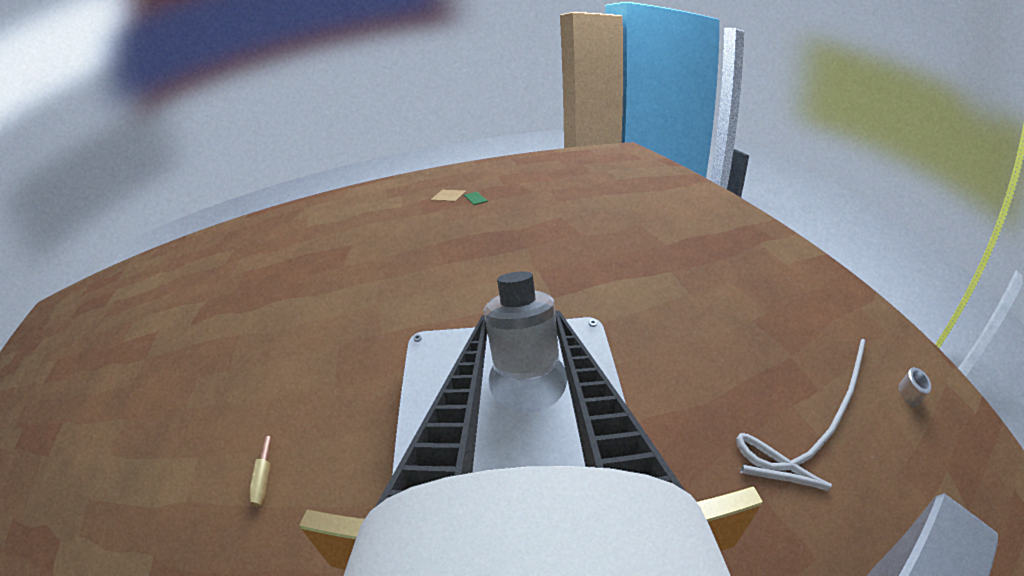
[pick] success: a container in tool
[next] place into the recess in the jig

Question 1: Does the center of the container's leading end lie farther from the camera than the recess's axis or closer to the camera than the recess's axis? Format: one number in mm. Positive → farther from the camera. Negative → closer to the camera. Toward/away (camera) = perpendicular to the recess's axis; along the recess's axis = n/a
3.4
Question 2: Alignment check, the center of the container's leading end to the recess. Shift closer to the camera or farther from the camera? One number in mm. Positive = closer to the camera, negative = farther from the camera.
3.4
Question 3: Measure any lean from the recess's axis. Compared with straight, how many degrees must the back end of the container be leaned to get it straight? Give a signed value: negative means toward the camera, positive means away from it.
-25°
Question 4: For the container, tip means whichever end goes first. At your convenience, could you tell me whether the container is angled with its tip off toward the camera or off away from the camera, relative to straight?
Toward
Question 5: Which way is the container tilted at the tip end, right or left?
Right
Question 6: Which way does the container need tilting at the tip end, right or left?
Left
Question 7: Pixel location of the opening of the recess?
(527, 378)
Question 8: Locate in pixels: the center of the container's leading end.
(526, 364)
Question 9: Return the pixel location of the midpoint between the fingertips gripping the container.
(521, 318)
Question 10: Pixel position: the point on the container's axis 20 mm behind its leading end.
(522, 329)
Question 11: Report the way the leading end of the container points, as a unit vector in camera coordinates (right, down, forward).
[0.14, 0.95, 0.28]
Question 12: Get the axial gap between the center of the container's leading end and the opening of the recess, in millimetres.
7.6
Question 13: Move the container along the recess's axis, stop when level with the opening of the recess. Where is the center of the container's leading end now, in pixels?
(527, 372)
